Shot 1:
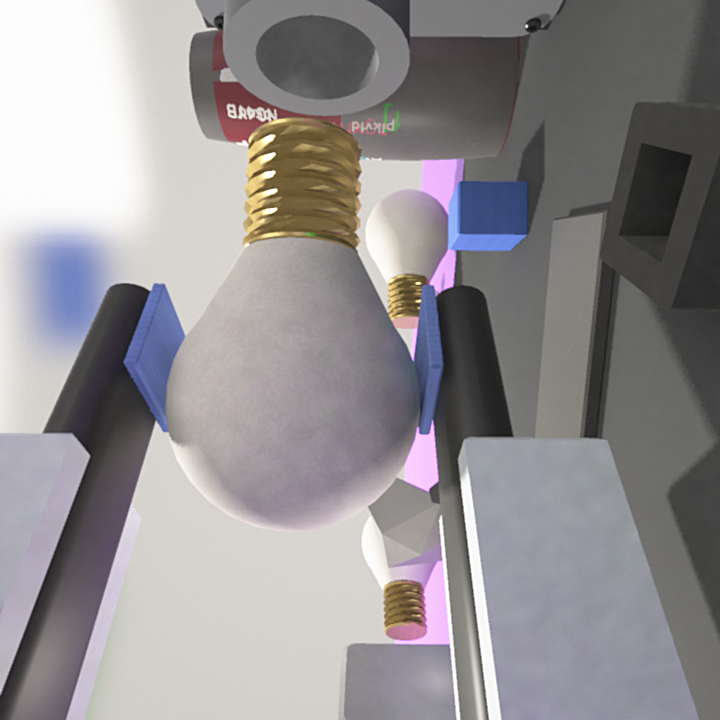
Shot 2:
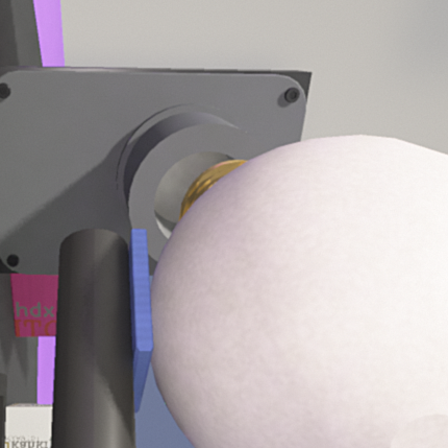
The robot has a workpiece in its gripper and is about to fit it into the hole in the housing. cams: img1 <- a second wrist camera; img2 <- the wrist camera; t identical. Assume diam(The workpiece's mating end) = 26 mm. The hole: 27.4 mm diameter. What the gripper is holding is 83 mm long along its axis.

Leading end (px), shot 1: (305, 147)
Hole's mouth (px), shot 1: (317, 62)
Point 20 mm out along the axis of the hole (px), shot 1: (315, 146)
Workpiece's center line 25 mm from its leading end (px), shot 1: (301, 254)
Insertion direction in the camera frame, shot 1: [0.01, -0.99, 0.12]
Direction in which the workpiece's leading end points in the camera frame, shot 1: [0.02, -0.99, 0.12]
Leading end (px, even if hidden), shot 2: (231, 212)
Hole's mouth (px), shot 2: (204, 203)
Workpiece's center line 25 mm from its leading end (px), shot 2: (261, 248)
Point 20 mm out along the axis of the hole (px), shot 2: (220, 225)
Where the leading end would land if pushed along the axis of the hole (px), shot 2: (215, 193)
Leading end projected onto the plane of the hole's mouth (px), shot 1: (307, 70)
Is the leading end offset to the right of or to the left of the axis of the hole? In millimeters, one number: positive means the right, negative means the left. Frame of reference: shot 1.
-2.3
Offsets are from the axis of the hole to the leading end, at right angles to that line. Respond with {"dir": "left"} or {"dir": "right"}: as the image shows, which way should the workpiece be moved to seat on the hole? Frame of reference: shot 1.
{"dir": "right"}
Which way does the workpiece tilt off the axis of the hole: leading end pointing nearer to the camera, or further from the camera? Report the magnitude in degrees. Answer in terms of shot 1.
0°
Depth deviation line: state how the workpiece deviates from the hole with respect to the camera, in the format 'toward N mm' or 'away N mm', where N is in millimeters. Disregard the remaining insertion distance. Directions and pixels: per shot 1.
away 3.1 mm
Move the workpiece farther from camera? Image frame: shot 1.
No
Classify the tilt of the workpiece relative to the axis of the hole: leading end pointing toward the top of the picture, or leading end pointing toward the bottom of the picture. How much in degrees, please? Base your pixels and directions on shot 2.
0°
